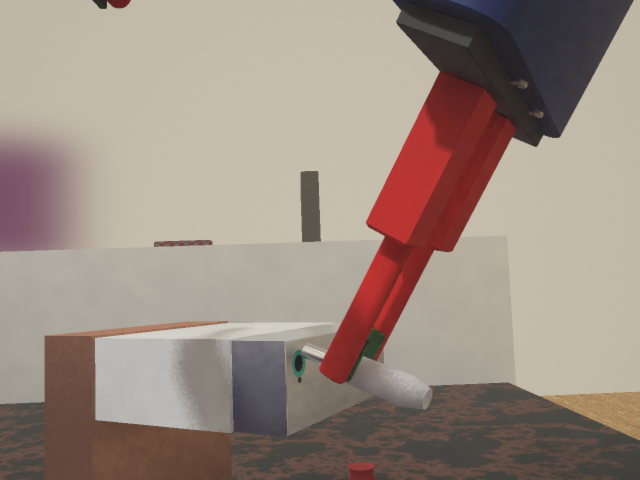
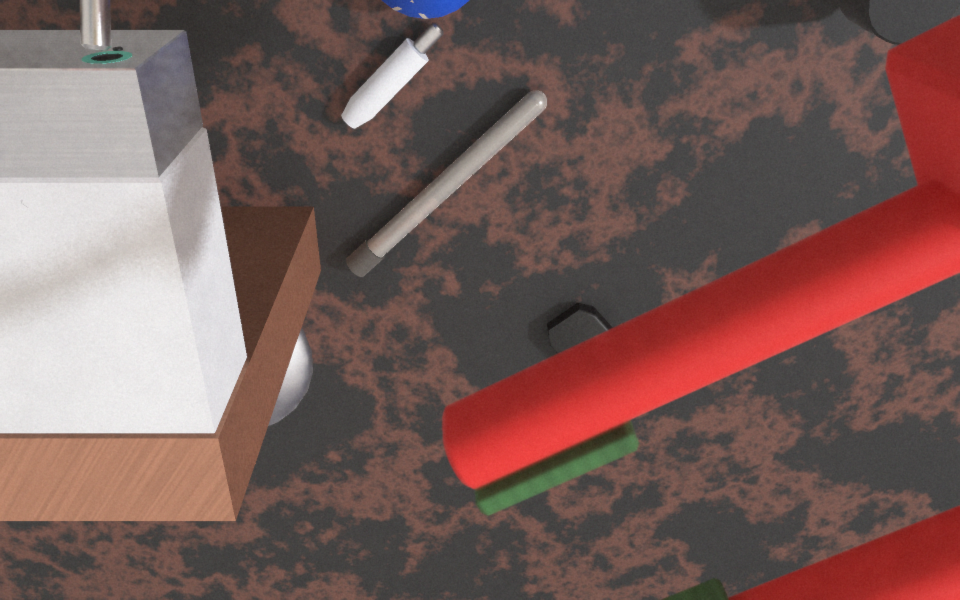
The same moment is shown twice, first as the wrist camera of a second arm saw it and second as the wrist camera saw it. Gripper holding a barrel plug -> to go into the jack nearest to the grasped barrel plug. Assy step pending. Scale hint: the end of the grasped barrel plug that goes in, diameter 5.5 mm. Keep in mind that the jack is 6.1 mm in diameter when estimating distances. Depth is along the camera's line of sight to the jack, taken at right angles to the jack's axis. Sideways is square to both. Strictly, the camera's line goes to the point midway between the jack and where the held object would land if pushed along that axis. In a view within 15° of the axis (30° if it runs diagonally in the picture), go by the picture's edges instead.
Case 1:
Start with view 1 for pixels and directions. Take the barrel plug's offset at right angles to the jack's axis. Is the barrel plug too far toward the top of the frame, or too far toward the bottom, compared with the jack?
Too far toward the top
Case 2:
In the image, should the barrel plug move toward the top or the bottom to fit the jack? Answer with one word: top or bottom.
bottom
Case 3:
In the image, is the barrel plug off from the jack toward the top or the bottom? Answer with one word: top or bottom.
top
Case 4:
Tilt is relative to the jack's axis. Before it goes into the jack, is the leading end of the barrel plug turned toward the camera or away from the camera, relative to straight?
away
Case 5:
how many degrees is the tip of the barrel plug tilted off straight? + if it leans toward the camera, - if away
-2.7°
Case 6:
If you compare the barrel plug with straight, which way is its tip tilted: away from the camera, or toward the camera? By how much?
Away from the camera, 2.7 degrees
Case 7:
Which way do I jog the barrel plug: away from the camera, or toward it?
away
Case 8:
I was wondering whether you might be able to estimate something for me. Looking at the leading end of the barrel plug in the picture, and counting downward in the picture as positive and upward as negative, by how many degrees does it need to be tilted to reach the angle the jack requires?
+17.6°
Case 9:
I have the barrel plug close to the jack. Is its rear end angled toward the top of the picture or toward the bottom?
Bottom
